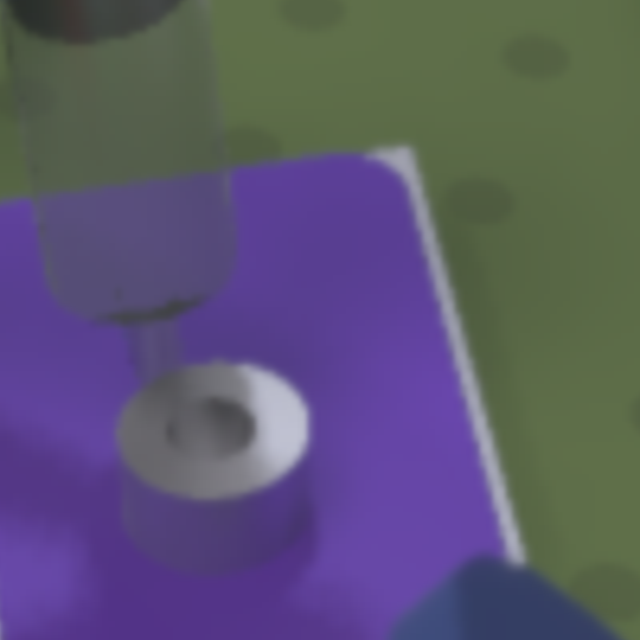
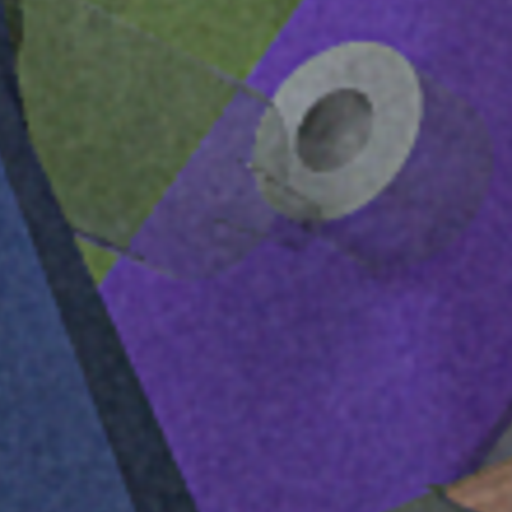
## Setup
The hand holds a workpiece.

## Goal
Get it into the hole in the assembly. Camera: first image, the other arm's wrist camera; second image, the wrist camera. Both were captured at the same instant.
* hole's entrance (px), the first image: [212, 429]
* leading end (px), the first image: [158, 369]
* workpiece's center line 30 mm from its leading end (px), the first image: [116, 93]
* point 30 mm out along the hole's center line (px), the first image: [200, 170]
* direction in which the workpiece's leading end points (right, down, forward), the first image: [0.19, 0.65, 0.73]
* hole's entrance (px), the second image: [334, 130]
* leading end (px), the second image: [301, 223]
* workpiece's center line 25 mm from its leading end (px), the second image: [93, 126]
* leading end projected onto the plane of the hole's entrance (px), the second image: [304, 225]
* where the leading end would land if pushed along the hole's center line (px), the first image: [158, 373]

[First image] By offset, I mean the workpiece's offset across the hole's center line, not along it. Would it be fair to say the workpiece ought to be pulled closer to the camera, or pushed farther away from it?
pulled

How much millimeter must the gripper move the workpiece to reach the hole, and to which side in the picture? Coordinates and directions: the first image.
4.6 mm to the right

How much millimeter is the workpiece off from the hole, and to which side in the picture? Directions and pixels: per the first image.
4.6 mm to the left

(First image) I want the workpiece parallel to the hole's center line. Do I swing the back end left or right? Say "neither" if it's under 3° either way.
right

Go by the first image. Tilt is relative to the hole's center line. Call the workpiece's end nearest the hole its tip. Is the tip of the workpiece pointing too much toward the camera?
Yes

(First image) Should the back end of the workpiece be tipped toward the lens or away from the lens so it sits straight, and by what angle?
Toward the lens, 5°
